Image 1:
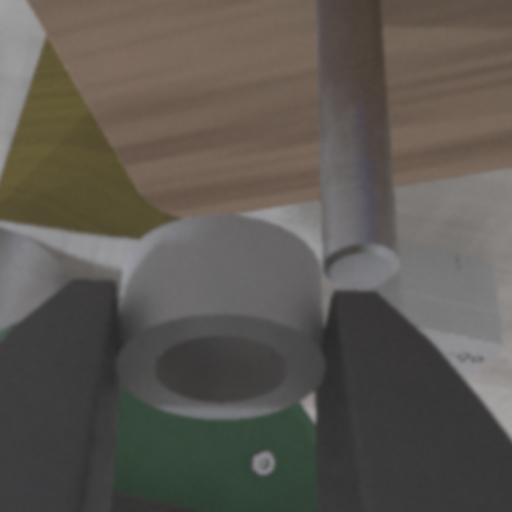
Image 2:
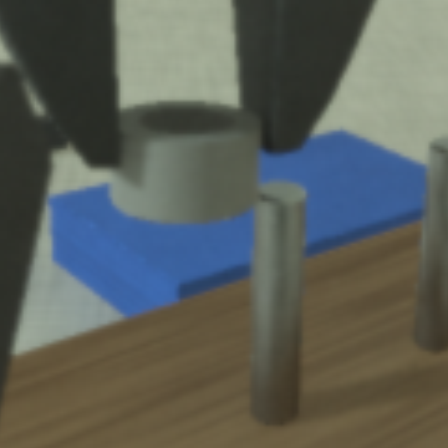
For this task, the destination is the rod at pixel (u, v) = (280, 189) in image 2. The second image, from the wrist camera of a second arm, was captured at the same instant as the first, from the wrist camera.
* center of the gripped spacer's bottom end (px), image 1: [221, 275]
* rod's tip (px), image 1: [361, 271]
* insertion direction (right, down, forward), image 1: [0.04, -0.89, 0.46]
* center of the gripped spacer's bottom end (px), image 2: [186, 198]
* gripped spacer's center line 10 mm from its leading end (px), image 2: [186, 129]
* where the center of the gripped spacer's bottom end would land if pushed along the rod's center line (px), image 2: [186, 201]
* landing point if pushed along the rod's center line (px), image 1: [221, 271]

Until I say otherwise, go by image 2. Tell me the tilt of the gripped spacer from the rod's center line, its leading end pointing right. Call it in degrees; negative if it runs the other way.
0

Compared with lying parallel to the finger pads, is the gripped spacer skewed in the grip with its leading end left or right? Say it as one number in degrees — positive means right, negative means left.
-1

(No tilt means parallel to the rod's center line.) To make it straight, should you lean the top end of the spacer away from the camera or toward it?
toward

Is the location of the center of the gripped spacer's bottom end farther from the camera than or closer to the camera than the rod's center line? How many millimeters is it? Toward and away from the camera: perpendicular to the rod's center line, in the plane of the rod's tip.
5.0 mm closer

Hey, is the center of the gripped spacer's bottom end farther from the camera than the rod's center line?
no

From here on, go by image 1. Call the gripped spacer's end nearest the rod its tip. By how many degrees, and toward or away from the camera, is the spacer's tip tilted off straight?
2 degrees, away from the camera.

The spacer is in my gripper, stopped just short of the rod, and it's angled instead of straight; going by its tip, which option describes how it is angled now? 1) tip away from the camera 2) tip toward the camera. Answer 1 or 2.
1
